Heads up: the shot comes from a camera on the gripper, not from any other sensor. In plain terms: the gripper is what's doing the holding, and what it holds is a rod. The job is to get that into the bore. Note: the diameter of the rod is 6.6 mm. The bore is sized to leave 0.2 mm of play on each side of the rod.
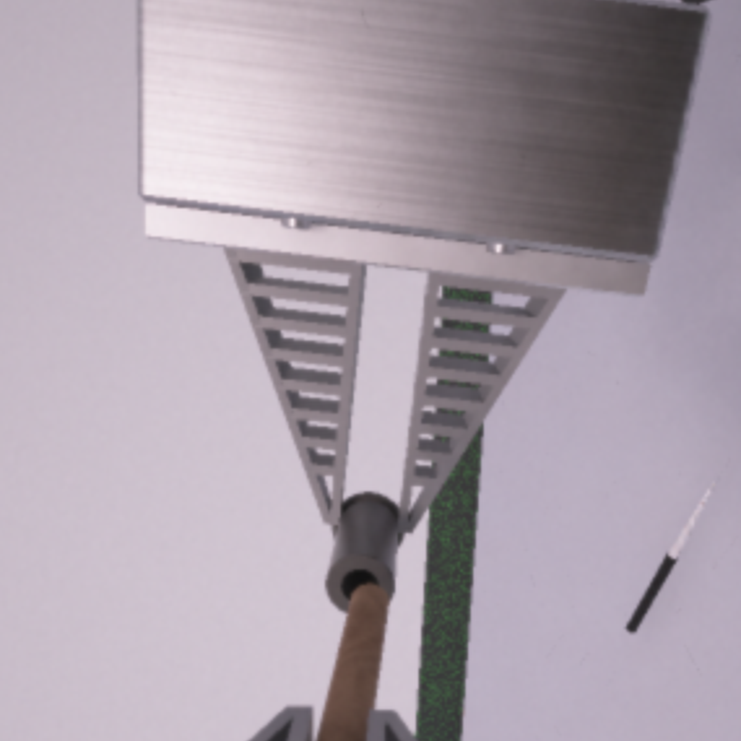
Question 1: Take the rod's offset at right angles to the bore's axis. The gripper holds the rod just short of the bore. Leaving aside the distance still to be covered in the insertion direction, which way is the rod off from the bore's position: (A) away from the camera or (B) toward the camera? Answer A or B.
B

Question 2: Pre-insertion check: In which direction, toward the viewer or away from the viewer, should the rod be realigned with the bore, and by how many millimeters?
Away from the viewer, 3.0 mm
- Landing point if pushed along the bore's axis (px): (373, 573)
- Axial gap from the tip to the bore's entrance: 12.1 mm
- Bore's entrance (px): (360, 586)
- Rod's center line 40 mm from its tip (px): (345, 727)
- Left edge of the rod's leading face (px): (350, 599)
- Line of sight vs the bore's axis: 25 degrees

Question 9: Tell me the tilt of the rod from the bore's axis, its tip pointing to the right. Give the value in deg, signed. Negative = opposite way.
2
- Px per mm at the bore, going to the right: 5.5
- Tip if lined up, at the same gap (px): (355, 616)

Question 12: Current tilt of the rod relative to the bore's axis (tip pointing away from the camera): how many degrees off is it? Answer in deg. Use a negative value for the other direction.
3
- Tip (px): (370, 602)
